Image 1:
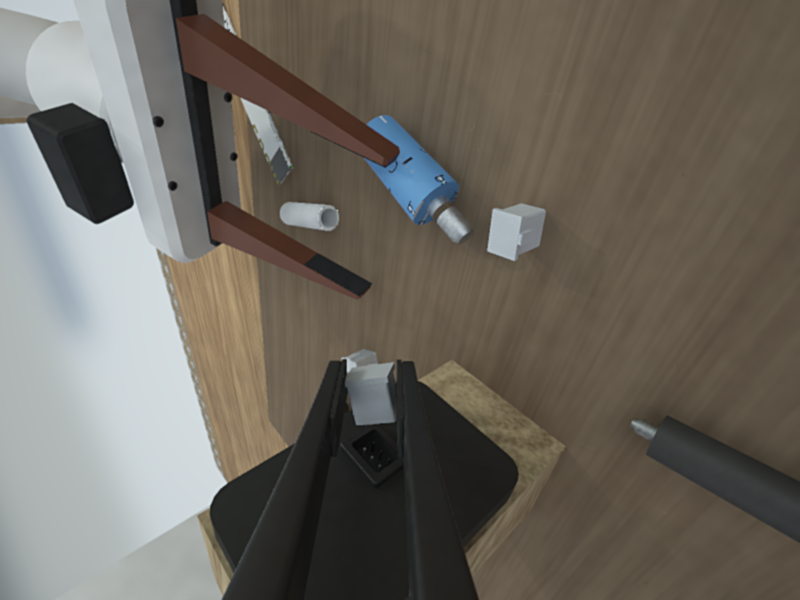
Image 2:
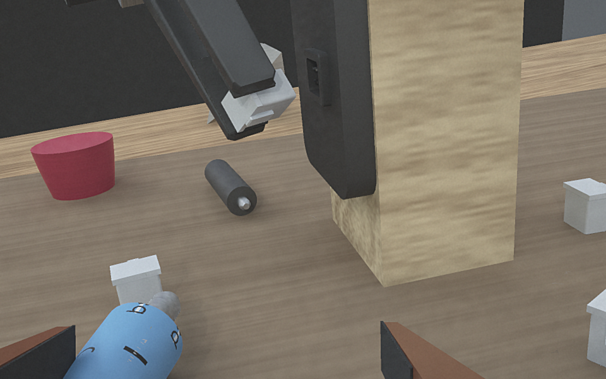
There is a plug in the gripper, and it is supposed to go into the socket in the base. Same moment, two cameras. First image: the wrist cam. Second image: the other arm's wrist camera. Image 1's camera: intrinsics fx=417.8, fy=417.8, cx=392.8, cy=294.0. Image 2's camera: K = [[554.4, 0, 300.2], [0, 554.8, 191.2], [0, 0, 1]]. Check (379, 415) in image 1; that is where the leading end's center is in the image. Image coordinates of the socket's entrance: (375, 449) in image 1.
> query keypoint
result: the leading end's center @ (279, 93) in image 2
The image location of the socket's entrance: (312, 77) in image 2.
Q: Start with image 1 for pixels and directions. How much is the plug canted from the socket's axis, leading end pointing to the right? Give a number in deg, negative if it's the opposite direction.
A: 20.1

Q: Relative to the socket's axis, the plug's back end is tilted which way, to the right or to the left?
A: Left

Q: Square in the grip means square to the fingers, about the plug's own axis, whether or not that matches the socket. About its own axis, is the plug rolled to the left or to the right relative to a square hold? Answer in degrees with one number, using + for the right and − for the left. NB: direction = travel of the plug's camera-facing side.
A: -12.5

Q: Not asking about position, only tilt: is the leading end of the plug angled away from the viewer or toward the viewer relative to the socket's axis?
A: Toward

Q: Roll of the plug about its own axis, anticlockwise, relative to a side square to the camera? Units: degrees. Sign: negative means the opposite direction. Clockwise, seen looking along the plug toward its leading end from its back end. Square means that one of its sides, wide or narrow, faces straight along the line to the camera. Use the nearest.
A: -20.7

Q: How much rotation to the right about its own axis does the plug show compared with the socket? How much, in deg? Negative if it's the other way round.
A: 37.2

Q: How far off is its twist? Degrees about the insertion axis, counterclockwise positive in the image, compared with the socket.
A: +37.2

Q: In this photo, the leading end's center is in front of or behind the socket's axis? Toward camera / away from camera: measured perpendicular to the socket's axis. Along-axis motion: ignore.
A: Behind

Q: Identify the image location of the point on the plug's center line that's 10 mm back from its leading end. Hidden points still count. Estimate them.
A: (372, 389)

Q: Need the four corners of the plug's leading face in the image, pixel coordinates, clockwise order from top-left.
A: (364, 409), (401, 405), (395, 422), (355, 426)

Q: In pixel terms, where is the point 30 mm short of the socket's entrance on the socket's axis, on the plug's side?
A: (384, 390)

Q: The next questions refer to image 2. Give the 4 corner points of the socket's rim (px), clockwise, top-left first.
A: (306, 57), (316, 62), (320, 97), (309, 90)

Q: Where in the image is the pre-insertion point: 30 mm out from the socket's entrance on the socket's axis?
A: (223, 89)

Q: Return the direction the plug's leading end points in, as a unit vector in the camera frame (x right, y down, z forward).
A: [0.74, -0.31, 0.59]

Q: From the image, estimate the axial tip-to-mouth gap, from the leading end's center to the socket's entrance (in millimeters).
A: 12.4 mm

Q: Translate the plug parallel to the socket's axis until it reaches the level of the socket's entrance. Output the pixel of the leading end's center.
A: (316, 88)

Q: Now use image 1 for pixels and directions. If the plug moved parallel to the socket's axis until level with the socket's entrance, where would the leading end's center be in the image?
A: (376, 438)

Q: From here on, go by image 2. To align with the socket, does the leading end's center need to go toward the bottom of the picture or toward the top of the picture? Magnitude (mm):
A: Up, 3.8 mm

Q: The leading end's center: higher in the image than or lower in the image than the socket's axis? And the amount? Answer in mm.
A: Lower, 3.8 mm
